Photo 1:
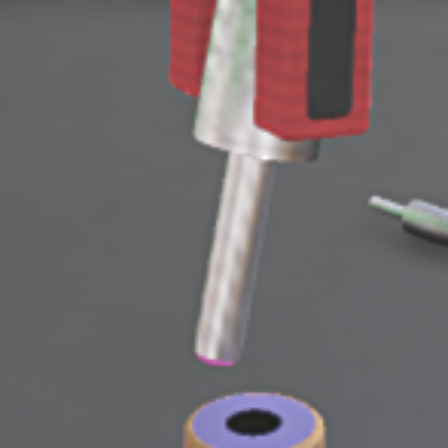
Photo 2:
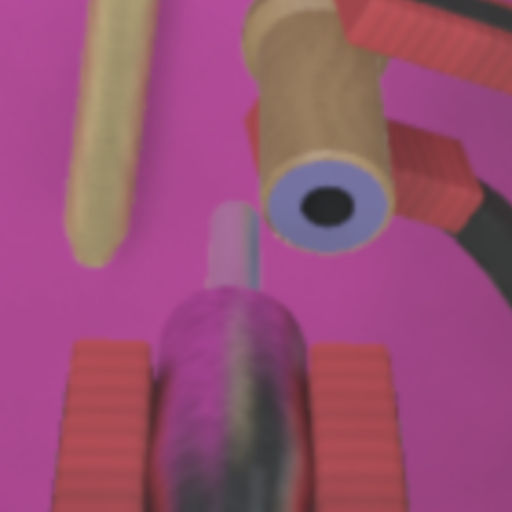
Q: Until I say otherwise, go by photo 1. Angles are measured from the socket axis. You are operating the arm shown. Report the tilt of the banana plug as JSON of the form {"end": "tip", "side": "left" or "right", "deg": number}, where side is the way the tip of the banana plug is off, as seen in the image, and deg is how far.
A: {"end": "tip", "side": "left", "deg": 13}
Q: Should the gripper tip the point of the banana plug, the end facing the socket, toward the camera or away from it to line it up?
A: Away from it
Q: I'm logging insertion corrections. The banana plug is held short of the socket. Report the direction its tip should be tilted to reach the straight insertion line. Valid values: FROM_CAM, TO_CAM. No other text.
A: FROM_CAM
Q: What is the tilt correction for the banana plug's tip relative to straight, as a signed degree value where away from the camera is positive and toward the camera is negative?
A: +7°
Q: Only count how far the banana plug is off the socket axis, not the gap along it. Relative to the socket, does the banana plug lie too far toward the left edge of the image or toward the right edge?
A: It lies too far toward the left edge.
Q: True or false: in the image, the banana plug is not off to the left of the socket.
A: False
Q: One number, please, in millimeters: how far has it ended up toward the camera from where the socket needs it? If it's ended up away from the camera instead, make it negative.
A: -7.0 mm
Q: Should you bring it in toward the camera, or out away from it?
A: In toward the camera
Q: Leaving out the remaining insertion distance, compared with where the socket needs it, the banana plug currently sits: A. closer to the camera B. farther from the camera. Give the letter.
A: B
